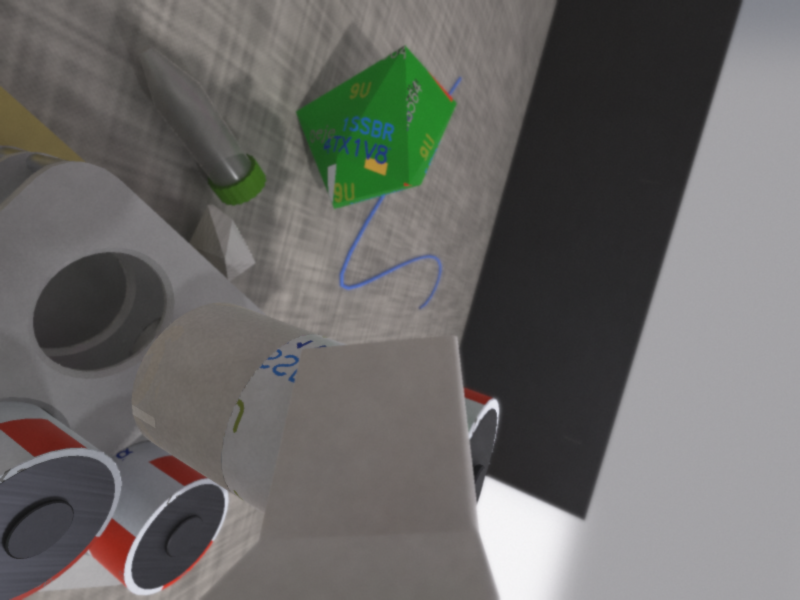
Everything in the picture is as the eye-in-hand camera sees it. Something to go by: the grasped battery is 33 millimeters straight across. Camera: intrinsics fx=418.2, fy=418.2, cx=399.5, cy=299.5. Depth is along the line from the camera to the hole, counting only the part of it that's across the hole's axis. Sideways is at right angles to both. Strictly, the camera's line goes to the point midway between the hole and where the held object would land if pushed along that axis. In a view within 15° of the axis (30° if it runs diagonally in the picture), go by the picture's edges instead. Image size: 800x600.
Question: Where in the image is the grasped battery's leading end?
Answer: [207, 373]

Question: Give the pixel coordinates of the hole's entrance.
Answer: [111, 313]

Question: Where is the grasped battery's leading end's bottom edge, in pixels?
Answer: [163, 446]

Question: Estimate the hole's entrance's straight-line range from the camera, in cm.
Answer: 13.8 cm

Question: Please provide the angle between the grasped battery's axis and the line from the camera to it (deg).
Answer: 46°

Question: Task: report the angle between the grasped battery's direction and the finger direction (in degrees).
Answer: 62°

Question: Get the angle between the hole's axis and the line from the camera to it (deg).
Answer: 34°

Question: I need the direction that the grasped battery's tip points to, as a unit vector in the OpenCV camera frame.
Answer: [-0.87, -0.25, 0.42]

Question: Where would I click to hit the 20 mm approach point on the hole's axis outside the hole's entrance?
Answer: [158, 335]

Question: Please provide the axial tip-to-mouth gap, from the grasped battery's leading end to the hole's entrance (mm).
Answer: 43 mm

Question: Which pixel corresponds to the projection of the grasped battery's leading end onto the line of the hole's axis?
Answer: [221, 365]

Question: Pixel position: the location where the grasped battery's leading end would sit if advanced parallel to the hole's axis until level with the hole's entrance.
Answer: [96, 319]

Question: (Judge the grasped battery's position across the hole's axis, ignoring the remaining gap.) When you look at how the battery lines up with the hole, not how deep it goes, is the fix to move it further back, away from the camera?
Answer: Yes

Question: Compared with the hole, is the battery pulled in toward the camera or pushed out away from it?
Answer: Pulled in
